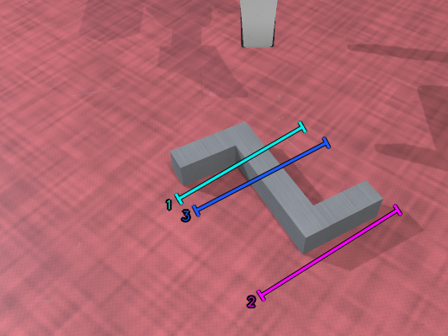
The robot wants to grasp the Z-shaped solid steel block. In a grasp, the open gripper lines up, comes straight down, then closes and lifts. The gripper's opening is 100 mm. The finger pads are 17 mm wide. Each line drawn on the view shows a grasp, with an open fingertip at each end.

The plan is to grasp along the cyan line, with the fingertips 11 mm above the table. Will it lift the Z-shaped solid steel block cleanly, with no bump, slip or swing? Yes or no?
Yes
